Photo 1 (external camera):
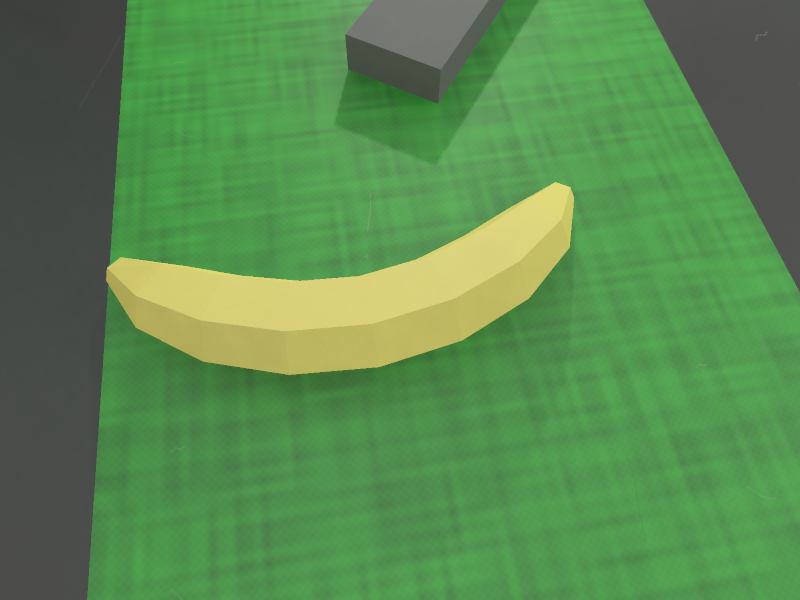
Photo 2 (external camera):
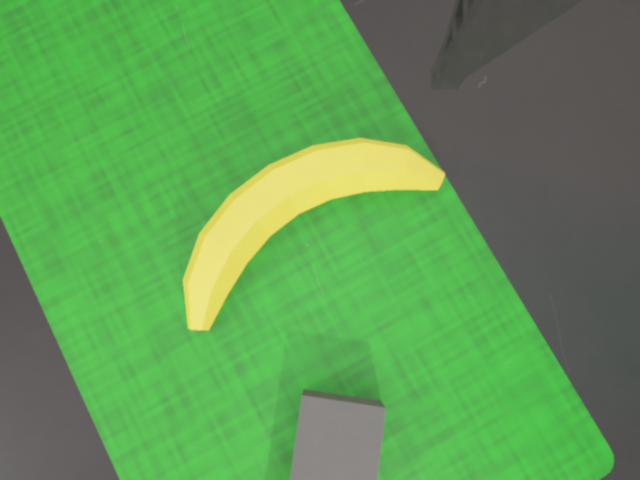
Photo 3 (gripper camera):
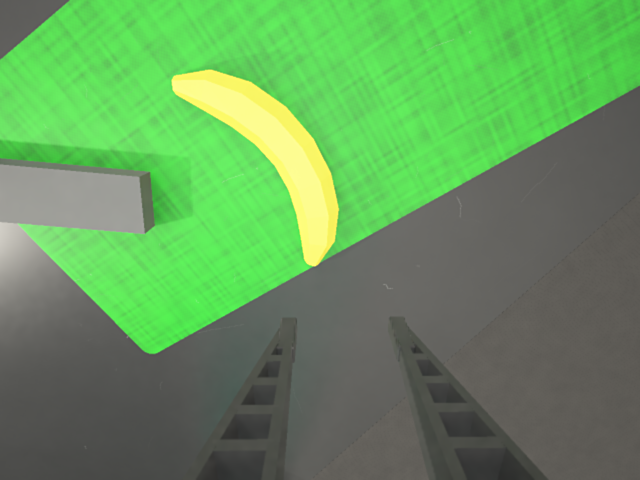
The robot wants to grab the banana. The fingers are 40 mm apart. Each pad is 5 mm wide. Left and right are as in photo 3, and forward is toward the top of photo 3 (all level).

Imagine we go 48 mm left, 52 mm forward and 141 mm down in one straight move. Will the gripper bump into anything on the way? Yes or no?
Yes
